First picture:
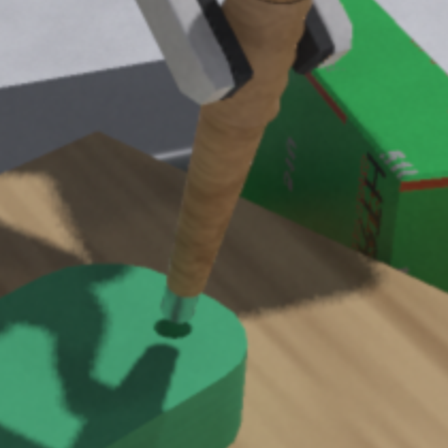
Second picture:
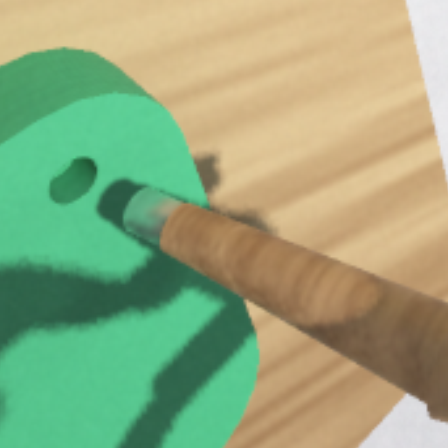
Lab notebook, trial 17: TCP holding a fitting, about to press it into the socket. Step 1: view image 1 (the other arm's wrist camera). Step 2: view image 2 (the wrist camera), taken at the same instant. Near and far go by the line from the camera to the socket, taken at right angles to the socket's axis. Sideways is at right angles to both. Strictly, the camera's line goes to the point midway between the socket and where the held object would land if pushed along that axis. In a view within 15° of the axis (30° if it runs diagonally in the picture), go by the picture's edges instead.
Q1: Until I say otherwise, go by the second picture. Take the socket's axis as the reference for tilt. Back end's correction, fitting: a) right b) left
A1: b

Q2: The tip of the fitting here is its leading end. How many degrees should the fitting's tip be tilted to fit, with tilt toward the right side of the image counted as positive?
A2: 14.7°

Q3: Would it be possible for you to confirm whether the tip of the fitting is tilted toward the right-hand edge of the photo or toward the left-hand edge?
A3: It is tilted toward the left-hand edge.

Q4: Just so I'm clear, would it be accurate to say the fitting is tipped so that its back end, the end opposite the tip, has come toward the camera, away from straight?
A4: No

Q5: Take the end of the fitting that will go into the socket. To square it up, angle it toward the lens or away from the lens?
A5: Away from the lens

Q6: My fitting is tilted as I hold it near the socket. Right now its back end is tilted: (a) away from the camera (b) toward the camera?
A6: a

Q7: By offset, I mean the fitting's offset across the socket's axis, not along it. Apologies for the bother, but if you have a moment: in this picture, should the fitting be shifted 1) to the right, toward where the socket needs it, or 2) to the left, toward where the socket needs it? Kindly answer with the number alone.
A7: 2

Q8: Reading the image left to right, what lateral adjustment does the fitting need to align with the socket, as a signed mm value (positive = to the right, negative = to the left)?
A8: -2.2 mm

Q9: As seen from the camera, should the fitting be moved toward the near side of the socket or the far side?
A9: near
